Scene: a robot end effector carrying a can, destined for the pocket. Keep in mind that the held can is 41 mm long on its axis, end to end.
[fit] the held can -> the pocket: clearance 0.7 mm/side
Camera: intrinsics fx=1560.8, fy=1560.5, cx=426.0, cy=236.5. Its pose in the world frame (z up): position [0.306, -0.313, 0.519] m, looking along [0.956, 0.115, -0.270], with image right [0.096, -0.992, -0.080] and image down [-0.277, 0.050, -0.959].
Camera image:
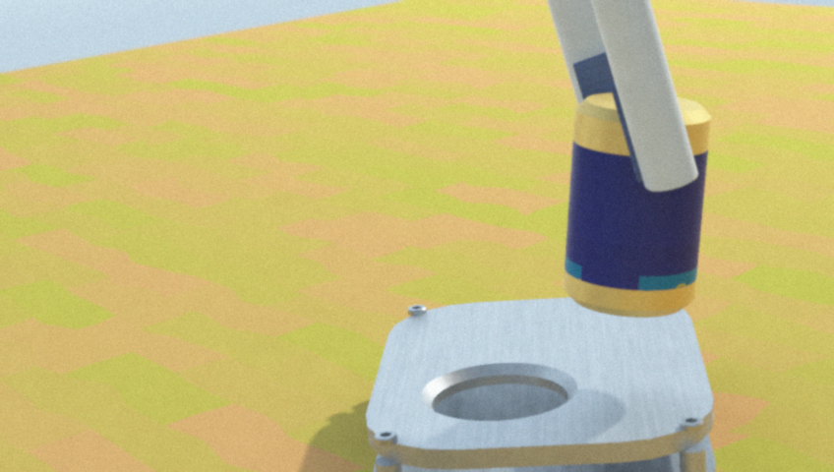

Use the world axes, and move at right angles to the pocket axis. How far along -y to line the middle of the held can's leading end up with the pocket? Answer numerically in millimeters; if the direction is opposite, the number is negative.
-27.2

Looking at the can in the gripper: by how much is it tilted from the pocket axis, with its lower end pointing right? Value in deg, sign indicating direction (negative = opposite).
-7

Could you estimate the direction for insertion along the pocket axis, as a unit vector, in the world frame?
[0.00, 0.00, -1.00]

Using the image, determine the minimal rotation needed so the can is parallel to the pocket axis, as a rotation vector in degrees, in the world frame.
[-7, -1, 0]

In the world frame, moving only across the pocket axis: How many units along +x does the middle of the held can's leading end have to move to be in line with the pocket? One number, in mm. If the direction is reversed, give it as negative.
-6.3

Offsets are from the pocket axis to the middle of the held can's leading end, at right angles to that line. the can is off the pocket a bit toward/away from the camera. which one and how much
away, 5.4 mm

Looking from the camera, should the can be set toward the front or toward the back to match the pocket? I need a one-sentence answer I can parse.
It should be set toward the front.

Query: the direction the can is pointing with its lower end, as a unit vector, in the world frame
[-0.02, 0.12, -0.99]

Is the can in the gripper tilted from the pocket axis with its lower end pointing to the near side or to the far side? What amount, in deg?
1° to the near side

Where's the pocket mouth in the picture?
(499, 390)

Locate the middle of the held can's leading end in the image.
(628, 300)

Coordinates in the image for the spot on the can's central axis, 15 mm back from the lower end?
(633, 229)

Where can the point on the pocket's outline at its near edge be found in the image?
(497, 416)

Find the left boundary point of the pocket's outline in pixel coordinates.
(431, 393)

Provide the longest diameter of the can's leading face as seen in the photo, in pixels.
112

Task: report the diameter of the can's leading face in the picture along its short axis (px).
32

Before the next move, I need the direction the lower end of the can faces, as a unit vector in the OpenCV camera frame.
[-0.04, 0.97, 0.26]

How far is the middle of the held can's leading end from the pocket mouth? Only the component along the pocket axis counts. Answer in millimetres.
16.1 mm

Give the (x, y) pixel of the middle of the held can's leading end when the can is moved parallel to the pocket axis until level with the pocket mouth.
(631, 374)
